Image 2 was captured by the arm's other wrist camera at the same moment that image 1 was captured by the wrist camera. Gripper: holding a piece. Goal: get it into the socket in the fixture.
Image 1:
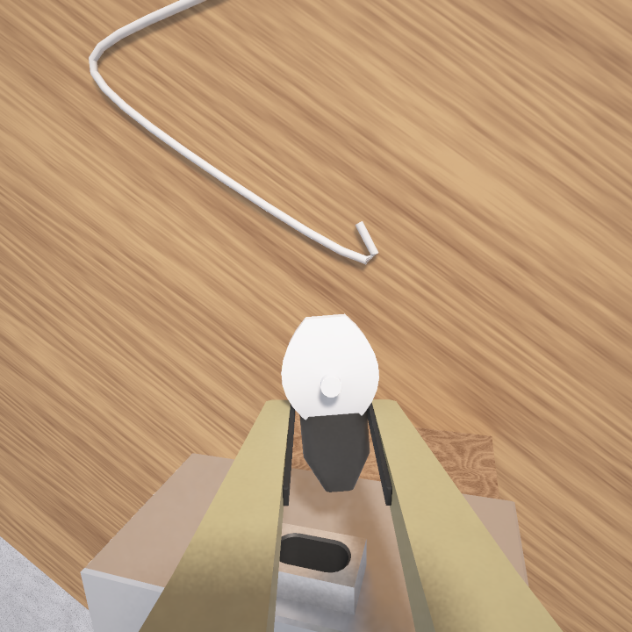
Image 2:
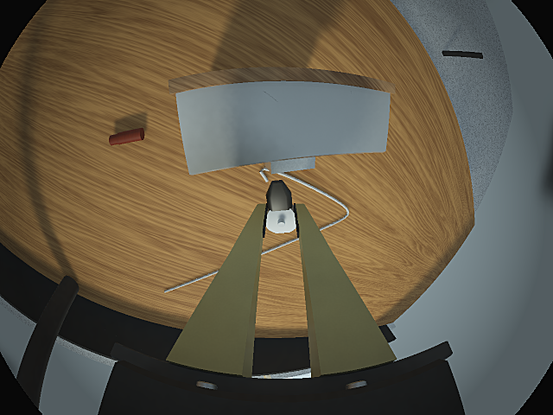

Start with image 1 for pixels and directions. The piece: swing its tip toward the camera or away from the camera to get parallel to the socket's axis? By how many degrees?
10 degrees away
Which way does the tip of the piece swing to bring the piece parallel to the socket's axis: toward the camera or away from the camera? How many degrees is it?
10 degrees away
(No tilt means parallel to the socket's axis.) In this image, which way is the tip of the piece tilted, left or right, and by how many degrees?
Right, 3 degrees
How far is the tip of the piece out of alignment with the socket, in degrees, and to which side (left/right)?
3 degrees, right
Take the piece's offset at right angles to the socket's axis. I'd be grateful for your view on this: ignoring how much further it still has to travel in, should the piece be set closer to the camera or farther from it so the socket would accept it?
closer
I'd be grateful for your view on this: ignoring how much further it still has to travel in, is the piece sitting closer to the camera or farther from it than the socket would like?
farther
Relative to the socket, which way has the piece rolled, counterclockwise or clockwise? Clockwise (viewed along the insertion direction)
counterclockwise
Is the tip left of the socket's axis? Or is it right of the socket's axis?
right
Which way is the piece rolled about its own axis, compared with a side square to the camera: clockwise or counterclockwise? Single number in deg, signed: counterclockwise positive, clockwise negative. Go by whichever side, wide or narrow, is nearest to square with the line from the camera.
0
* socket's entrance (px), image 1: (311, 551)
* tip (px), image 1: (339, 488)
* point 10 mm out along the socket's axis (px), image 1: (310, 517)
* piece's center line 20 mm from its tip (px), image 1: (333, 412)
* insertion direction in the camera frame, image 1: [0.03, 0.96, 0.29]
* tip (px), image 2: (277, 181)
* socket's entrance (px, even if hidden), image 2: (289, 166)
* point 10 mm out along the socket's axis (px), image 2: (289, 183)
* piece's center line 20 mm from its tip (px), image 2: (280, 206)
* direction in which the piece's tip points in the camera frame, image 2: [-0.09, -0.76, -0.65]
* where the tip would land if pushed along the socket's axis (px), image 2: (276, 163)
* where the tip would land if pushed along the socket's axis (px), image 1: (340, 527)
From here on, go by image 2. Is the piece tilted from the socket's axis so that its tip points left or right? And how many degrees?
3 degrees left
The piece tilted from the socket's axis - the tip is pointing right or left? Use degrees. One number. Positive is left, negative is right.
3
